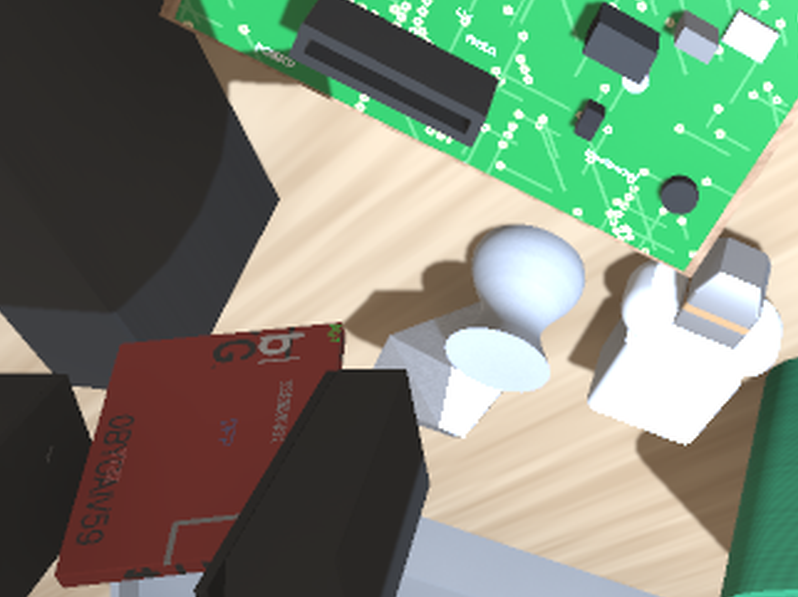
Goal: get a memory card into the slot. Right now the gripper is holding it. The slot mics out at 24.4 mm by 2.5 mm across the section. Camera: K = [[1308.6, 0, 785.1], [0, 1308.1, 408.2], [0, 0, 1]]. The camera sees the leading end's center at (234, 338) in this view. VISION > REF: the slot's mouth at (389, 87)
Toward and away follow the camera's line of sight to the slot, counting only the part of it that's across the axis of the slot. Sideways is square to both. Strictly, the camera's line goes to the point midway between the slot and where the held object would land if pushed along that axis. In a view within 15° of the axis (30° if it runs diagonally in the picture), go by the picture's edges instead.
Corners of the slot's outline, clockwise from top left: (309, 38), (472, 121), (465, 134), (303, 52)
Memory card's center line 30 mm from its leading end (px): (191, 551)
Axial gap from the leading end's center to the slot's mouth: 54.3 mm
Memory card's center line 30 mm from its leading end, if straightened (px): (141, 518)
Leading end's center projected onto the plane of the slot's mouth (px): (345, 127)

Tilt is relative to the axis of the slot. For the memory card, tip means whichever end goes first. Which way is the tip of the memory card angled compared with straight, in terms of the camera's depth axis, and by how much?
Toward the camera, 5°

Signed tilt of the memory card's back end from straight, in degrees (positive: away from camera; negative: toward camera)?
+5°

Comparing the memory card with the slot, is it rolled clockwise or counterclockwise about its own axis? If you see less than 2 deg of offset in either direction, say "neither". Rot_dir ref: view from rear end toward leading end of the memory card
Counterclockwise

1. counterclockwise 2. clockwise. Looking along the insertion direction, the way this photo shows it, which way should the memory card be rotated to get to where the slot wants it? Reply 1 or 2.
2

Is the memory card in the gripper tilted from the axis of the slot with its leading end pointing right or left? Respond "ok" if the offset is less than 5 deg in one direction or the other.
Left

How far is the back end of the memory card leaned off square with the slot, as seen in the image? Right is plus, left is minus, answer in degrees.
10°

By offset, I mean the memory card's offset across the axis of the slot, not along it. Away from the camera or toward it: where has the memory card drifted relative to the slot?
Away from it

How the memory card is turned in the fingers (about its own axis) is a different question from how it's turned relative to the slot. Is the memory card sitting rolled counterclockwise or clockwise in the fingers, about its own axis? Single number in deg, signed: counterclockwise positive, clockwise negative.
-1
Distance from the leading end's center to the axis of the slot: 9.6 mm
